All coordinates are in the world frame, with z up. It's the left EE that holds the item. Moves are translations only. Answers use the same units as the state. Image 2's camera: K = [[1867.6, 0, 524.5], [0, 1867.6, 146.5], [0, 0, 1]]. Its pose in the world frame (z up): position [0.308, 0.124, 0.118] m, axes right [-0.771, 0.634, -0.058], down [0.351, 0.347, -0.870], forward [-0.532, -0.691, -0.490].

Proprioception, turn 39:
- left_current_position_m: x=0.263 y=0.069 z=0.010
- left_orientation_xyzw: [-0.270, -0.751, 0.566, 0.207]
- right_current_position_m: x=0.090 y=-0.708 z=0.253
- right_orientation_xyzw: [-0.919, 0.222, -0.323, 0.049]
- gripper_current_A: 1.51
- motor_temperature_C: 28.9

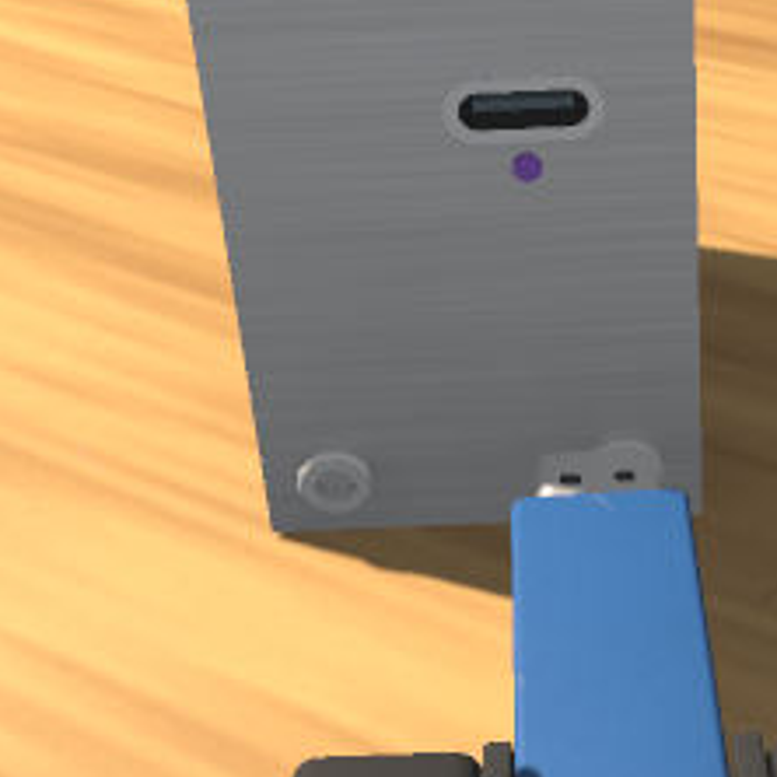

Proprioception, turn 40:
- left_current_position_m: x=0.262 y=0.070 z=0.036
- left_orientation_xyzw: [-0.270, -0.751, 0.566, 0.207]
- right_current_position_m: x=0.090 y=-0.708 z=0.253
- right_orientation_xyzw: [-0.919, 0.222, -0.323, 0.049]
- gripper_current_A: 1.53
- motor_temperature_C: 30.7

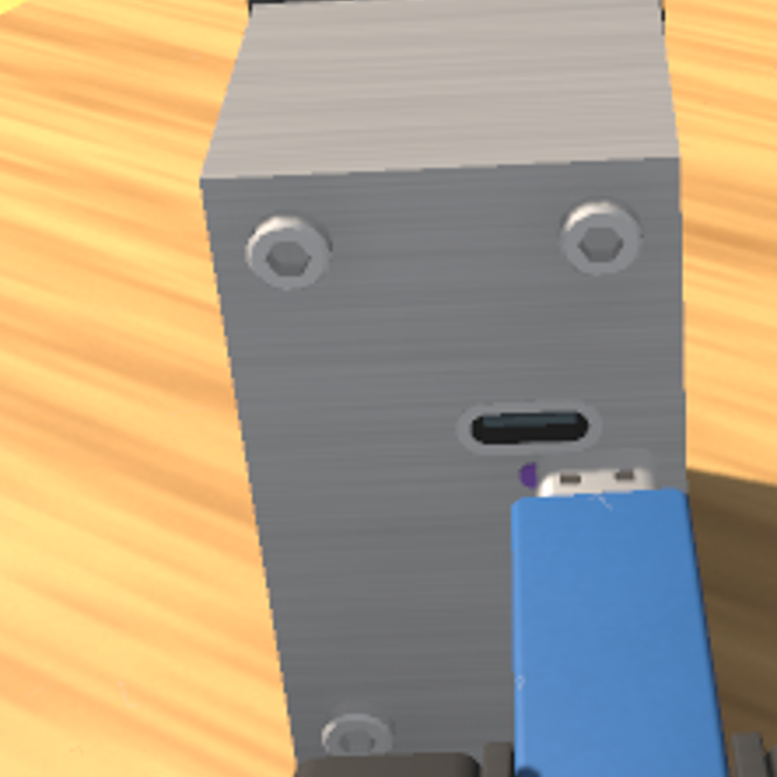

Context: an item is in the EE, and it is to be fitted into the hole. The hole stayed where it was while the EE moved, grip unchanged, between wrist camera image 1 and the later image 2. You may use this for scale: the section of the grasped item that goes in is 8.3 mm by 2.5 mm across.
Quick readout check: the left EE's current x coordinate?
0.262 m
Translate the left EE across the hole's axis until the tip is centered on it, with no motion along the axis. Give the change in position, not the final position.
x=0.004 y=-0.003 z=-0.001
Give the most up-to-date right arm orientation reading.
[-0.919, 0.222, -0.323, 0.049]
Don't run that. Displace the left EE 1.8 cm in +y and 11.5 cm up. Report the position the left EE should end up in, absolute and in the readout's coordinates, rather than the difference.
x=0.262 y=0.088 z=0.151
